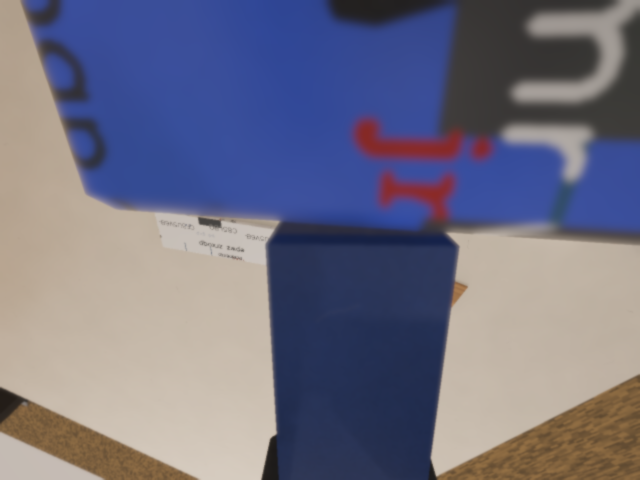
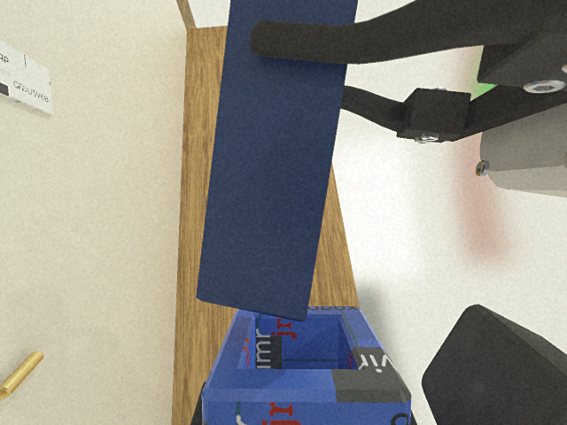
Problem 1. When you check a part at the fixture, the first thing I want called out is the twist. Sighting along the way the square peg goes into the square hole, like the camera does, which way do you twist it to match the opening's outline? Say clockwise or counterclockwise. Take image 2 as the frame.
counterclockwise

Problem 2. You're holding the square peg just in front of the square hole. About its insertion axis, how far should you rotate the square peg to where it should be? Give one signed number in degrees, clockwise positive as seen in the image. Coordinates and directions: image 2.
-7°

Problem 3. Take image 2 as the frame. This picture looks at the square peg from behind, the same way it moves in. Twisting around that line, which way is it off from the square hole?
Clockwise.

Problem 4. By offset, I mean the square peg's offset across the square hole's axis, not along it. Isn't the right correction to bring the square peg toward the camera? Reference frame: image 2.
Yes

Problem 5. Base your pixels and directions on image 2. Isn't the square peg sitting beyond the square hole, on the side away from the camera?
Yes

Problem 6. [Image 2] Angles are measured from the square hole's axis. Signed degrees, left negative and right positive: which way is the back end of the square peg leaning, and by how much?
+9°

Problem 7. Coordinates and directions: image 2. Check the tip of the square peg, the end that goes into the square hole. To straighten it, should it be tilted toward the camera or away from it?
Toward the camera

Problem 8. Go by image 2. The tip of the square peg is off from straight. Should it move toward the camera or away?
toward

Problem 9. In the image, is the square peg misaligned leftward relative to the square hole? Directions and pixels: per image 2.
Yes
